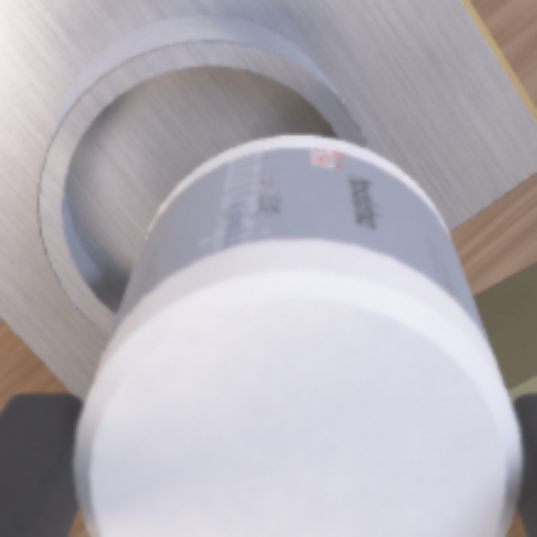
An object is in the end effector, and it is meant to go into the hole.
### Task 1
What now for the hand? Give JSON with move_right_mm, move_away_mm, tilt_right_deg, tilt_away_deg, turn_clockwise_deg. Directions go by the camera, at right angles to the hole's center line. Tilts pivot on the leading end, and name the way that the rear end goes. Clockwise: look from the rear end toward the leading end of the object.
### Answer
{"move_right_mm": -10.2, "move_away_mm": -5.1, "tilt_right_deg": 7, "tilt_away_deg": 2, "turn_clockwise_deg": 0}
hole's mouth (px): x=211, y=212
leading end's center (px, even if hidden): x=298, y=287
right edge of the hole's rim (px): x=353, y=176
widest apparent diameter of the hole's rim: 294 px
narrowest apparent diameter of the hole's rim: 278 px
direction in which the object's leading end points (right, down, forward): [0.00, -0.40, 0.92]
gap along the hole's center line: 28 mm
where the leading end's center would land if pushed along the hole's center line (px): x=277, y=225
